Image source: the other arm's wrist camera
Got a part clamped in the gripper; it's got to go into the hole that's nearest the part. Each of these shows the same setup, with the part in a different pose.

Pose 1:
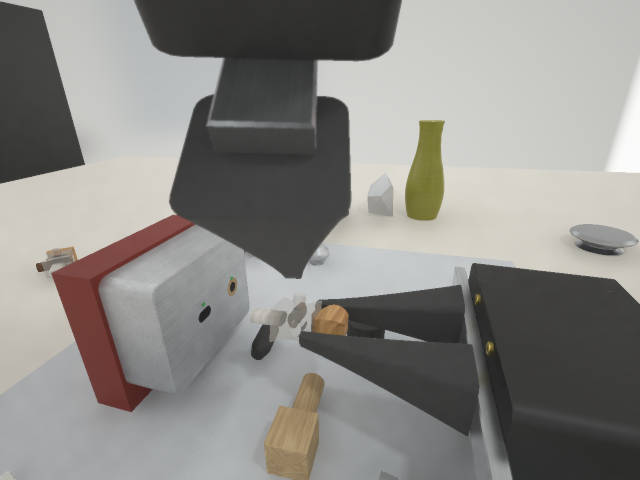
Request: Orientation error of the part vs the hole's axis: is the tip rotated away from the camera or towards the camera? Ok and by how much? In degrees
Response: Towards, 2 deg

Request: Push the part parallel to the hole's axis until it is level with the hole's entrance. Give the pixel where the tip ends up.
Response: [209, 307]

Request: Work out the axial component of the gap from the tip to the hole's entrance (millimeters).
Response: 25.4 mm

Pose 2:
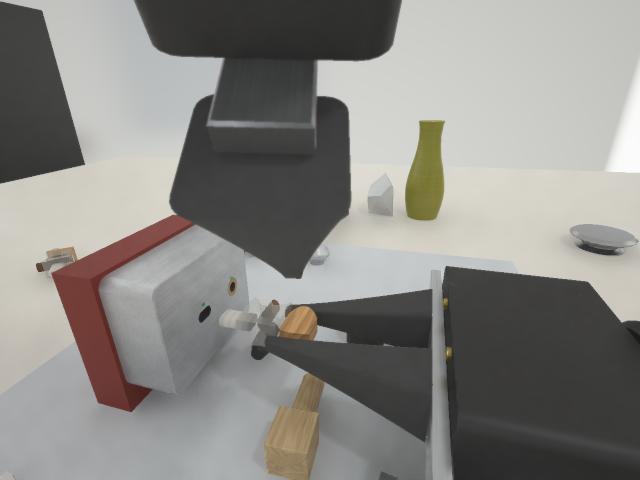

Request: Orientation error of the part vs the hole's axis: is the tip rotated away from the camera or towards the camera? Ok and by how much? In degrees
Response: 0 deg

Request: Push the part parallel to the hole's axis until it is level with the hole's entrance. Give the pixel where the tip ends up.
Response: [204, 314]

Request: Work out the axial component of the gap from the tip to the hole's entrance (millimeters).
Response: 11.2 mm

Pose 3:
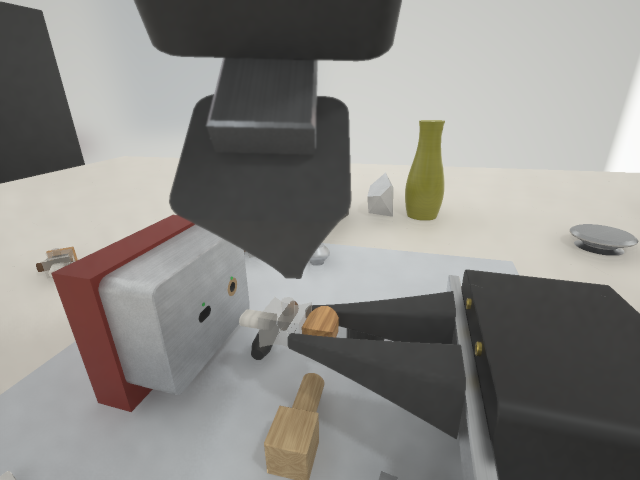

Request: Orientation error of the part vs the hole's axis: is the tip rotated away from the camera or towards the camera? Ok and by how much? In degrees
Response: Towards, 1 deg

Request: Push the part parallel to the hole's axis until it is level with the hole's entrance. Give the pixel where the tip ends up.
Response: [206, 310]

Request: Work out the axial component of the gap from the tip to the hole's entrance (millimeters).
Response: 21.3 mm

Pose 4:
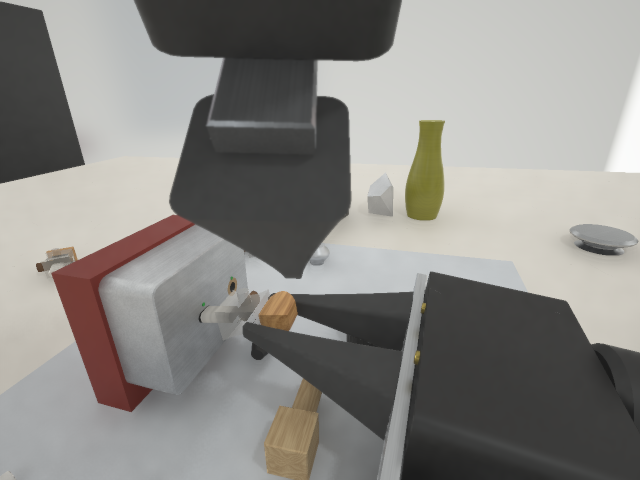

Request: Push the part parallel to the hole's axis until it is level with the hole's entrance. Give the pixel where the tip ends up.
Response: [204, 314]

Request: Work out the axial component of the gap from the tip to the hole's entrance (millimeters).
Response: 0.7 mm

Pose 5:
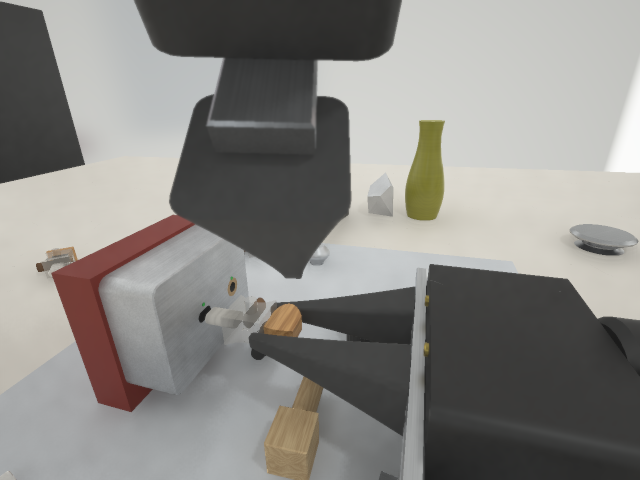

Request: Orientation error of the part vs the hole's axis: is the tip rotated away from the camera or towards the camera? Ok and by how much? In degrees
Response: 0 deg

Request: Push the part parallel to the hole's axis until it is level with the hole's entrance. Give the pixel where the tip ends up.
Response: [204, 314]

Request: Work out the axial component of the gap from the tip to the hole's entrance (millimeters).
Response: 3.4 mm

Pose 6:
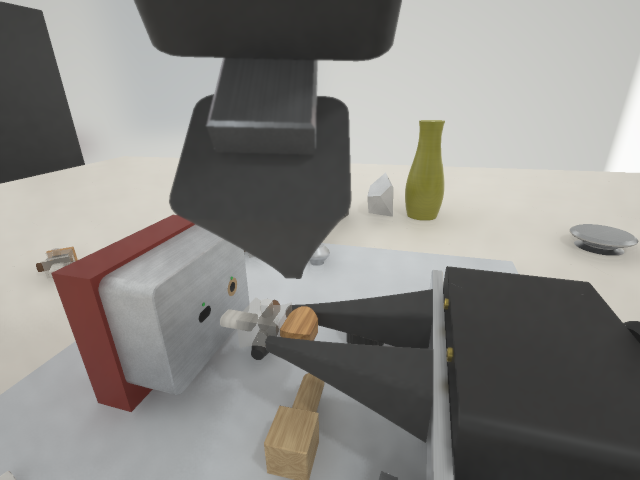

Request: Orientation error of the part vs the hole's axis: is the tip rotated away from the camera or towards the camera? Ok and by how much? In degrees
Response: 0 deg

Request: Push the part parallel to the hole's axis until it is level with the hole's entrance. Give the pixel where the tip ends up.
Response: [204, 314]

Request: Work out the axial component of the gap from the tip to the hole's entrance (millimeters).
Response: 11.6 mm

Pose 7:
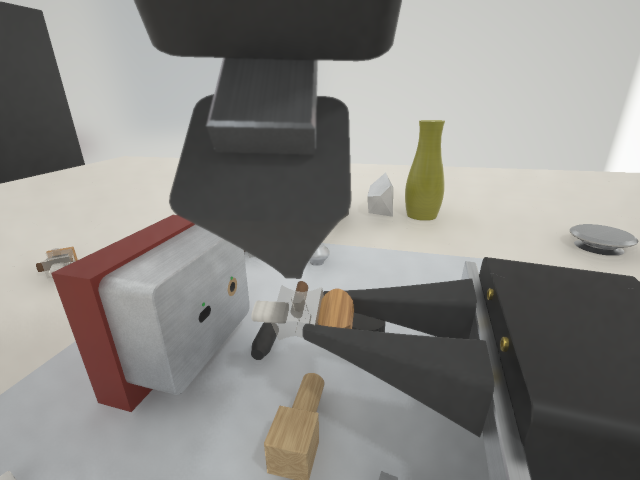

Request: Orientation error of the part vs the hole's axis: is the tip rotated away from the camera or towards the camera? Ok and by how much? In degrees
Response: Towards, 2 deg

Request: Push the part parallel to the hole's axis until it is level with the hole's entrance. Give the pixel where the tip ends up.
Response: [202, 302]

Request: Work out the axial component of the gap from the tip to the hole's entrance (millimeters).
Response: 28.7 mm

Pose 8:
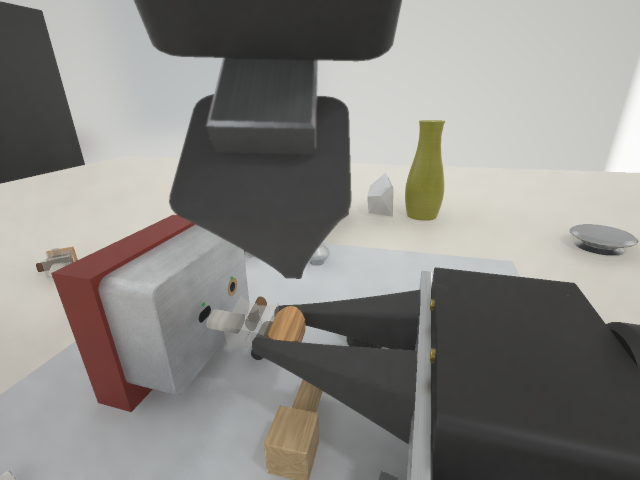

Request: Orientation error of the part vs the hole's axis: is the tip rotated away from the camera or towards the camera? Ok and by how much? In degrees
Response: Towards, 4 deg

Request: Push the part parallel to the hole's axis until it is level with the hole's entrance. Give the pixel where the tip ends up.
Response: [201, 316]

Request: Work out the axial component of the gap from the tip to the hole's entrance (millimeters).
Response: 5.9 mm
